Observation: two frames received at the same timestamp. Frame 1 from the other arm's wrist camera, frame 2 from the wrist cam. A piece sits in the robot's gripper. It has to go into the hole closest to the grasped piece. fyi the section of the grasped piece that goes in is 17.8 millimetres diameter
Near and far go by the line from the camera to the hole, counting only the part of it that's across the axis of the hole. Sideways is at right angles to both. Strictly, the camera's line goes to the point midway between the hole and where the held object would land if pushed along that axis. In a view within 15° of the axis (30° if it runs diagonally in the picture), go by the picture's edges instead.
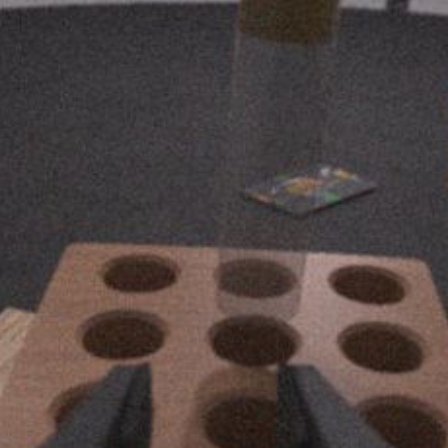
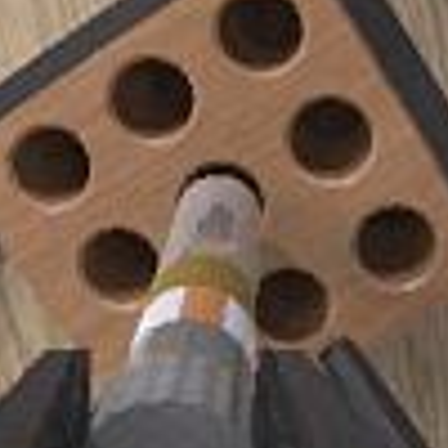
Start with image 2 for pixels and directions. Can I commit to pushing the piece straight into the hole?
Not yet. Tilt the piece's rear end 3° left, pivoting on its leading end. Then push it straight in.
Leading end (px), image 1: (256,306)
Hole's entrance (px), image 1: (253,339)
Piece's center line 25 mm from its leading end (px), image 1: (268,199)
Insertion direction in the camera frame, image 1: [-0.02, 0.81, 0.59]
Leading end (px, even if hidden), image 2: (219,214)
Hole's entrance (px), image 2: (222,206)
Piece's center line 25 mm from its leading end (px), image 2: (213,247)
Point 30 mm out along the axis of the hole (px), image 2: (207,243)
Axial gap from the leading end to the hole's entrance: 8.3 mm
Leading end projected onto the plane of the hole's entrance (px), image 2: (223,205)
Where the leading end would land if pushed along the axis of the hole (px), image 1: (254,339)
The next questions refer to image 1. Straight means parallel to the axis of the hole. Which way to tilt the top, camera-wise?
Away from the camera.
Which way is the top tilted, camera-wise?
Toward the camera.
